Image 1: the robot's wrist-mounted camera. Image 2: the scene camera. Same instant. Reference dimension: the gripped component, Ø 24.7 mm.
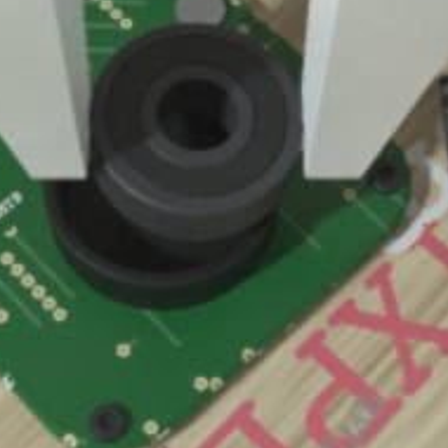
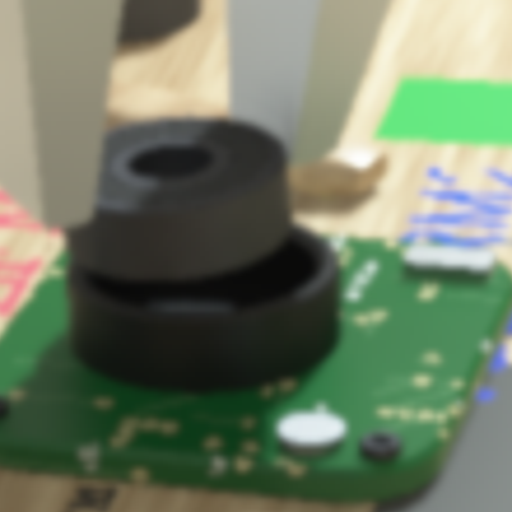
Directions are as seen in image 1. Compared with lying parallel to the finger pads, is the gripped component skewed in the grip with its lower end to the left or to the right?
Left
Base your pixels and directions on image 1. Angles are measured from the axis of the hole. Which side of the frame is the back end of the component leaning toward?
Right
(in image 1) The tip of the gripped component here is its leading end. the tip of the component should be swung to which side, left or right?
right
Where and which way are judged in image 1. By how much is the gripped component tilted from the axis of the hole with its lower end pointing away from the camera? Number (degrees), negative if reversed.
1
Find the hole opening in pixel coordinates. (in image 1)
[162, 172]
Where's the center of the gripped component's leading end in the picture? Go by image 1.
[192, 145]
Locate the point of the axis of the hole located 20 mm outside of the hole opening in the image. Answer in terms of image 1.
[157, 91]
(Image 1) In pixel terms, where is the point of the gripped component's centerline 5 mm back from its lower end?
[195, 125]
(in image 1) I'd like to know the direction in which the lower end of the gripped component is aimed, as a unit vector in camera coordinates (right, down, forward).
[-0.07, 0.37, 0.93]
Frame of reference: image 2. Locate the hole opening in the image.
[202, 260]
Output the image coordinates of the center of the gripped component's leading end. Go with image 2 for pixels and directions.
[177, 228]
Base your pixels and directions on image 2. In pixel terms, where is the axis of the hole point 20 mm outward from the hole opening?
[197, 87]
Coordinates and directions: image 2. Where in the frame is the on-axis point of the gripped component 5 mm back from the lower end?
[172, 186]
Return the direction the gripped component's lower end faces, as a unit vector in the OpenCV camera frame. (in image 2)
[0.12, 0.88, 0.45]
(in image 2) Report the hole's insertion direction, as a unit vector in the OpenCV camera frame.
[0.05, 0.90, 0.43]
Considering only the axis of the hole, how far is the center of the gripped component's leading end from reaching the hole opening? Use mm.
5.1 mm
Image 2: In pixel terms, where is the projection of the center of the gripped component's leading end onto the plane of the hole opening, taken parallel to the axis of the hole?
[178, 272]
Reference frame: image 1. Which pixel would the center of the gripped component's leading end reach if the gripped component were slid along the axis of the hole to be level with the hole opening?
[192, 164]
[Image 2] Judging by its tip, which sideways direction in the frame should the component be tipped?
Left
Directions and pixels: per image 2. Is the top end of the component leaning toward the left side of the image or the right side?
Left side
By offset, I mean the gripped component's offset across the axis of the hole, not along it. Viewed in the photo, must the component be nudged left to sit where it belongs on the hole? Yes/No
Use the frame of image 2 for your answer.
No
